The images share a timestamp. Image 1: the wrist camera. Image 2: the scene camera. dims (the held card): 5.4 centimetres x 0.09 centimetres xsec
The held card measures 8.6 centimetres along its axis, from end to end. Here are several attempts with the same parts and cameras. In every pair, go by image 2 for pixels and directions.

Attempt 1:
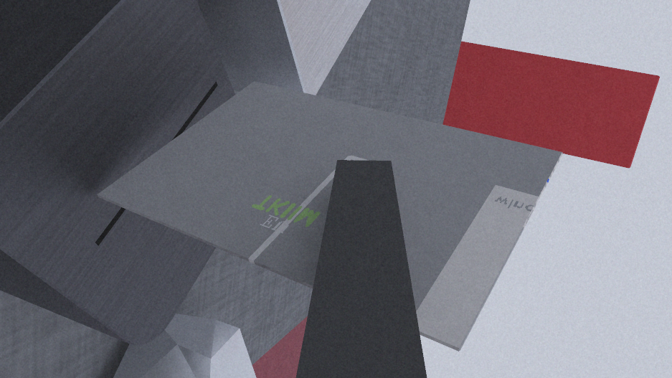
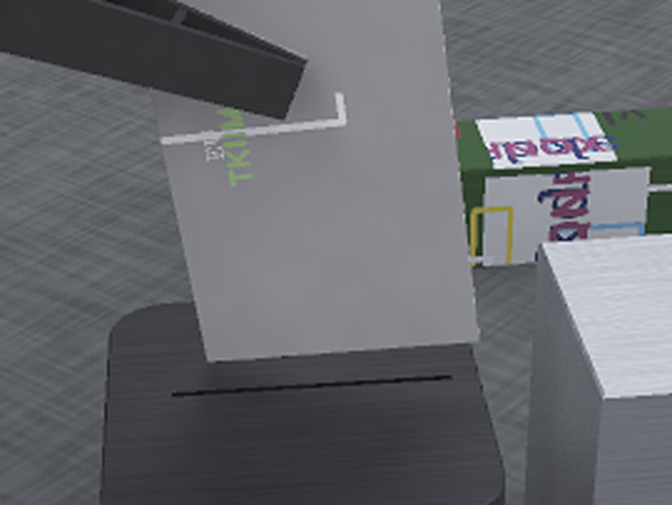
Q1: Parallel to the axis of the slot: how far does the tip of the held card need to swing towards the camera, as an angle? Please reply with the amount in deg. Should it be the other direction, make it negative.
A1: -7
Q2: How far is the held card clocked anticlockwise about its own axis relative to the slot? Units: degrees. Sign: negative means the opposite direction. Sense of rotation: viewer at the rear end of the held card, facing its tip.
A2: -13
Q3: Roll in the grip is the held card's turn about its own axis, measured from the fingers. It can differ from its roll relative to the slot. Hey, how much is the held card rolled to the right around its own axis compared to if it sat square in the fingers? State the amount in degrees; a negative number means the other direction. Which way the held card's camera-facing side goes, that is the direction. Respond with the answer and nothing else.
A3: 1
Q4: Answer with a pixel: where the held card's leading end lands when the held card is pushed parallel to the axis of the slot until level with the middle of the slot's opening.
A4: (342, 373)

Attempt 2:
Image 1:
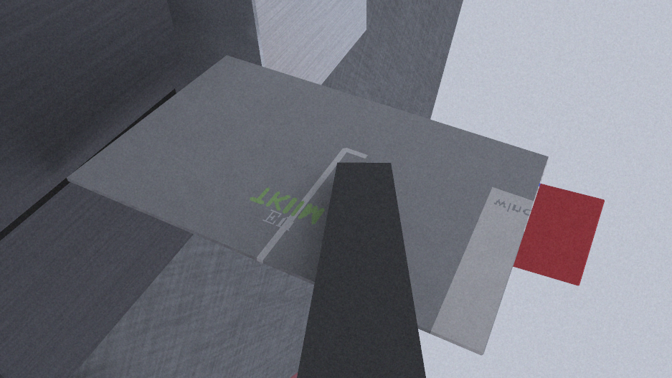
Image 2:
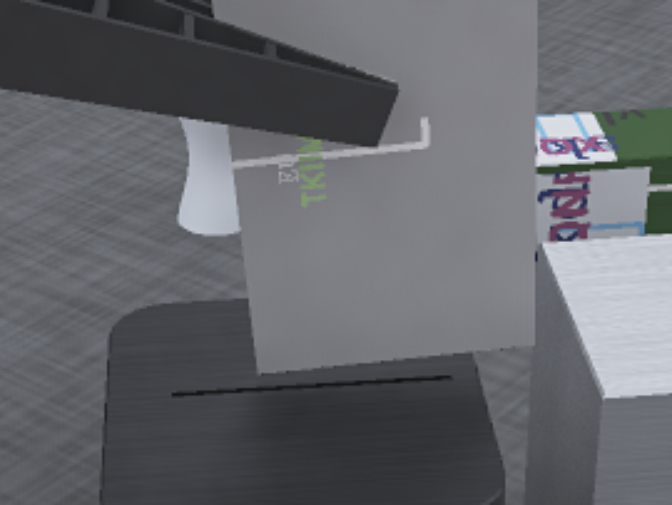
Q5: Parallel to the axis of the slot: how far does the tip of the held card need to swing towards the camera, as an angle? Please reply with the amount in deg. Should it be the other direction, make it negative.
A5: 3
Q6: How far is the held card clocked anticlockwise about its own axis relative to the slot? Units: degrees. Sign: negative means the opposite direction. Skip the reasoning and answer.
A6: 0
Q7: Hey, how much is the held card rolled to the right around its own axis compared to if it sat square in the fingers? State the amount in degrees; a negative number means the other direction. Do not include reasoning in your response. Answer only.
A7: 0
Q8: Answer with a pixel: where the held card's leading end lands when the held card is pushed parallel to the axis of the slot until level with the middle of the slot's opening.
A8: (396, 374)

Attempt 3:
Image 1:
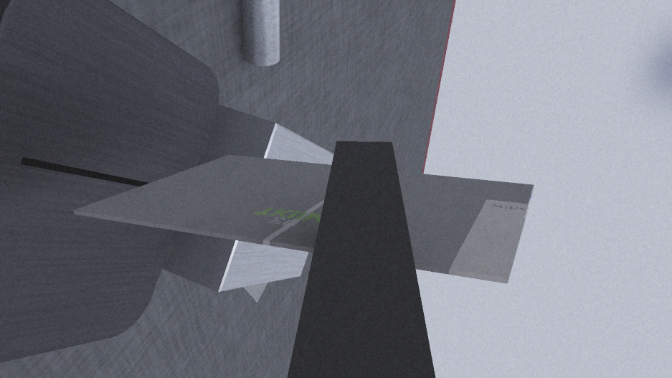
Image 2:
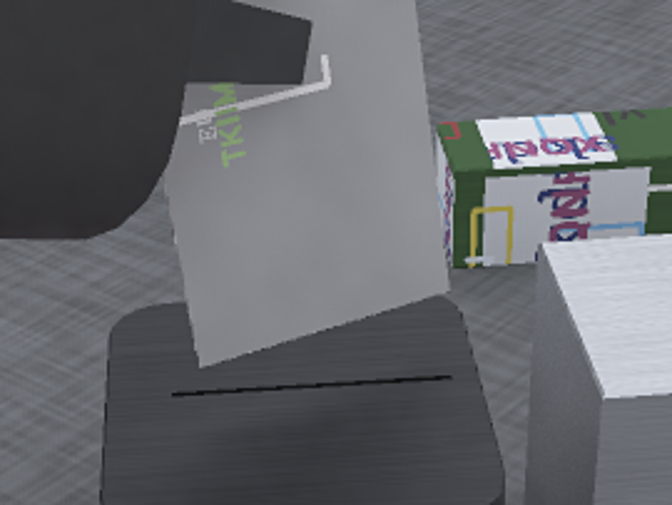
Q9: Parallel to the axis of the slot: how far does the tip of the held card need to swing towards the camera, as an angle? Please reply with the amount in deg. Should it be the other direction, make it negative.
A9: -11
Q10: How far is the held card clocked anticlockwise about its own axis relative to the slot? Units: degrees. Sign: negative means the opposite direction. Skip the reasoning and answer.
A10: 23
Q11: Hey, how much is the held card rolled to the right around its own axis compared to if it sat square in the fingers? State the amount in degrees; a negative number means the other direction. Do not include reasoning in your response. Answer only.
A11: -25
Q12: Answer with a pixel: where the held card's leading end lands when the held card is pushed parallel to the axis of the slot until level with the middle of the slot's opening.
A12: (329, 374)

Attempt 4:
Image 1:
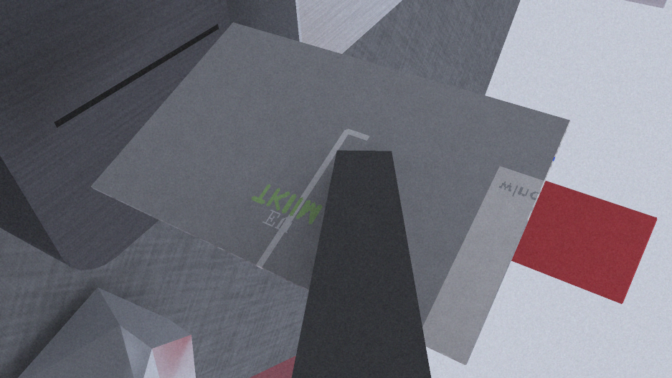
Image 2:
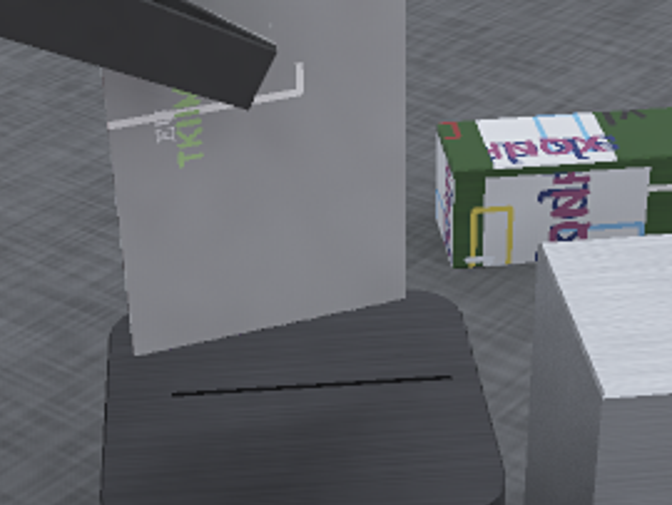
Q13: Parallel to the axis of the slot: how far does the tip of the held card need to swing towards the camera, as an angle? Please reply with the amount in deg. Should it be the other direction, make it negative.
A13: 0
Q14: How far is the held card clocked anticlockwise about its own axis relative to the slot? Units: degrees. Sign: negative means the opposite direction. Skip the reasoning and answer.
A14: 17
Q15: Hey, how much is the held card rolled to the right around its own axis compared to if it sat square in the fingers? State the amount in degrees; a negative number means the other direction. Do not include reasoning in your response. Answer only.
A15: 17
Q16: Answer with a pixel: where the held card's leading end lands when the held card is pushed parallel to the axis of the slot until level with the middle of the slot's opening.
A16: (275, 388)

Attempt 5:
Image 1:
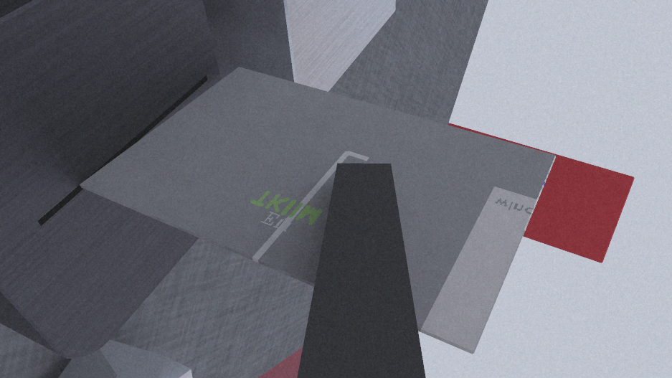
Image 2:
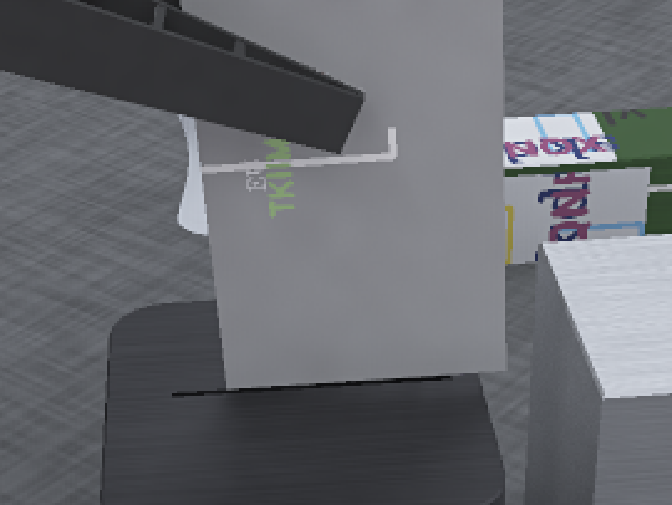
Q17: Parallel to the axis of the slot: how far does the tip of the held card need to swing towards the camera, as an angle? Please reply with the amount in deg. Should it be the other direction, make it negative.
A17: -3
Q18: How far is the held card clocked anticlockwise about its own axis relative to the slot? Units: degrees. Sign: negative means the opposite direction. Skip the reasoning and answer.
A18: -3
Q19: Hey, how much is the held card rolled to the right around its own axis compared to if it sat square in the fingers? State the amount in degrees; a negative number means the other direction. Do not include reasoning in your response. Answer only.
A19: 0
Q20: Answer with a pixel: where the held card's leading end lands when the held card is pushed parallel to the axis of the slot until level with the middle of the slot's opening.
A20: (366, 385)

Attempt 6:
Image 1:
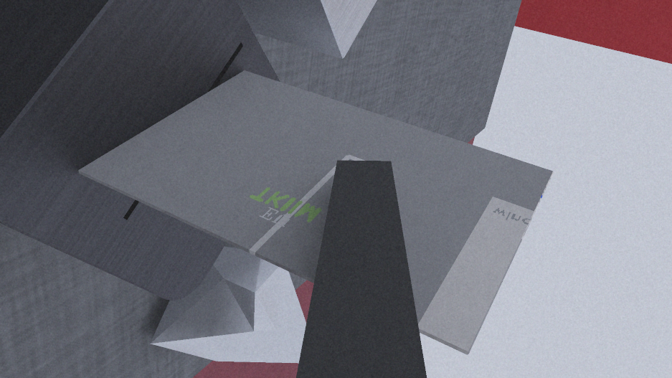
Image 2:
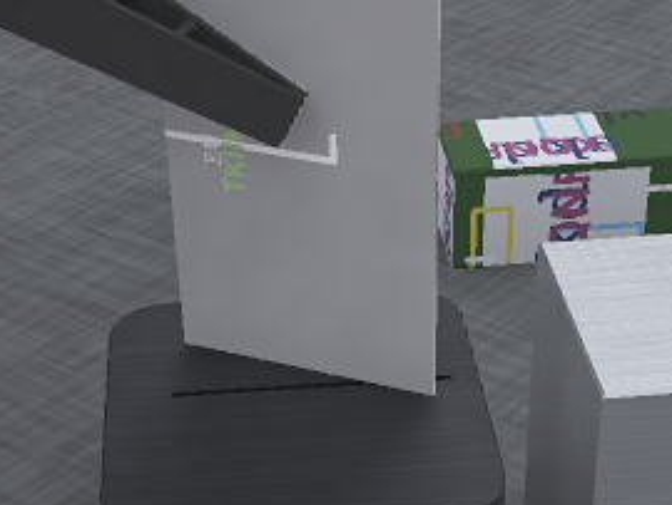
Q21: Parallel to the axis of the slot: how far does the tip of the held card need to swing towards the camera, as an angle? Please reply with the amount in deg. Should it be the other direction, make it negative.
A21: 0
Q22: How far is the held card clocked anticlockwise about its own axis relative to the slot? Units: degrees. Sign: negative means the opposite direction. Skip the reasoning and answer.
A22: -29
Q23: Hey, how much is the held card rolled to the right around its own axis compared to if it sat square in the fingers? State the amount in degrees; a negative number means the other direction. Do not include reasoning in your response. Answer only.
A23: -4
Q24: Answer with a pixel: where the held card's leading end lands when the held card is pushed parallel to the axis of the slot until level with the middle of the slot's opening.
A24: (306, 368)
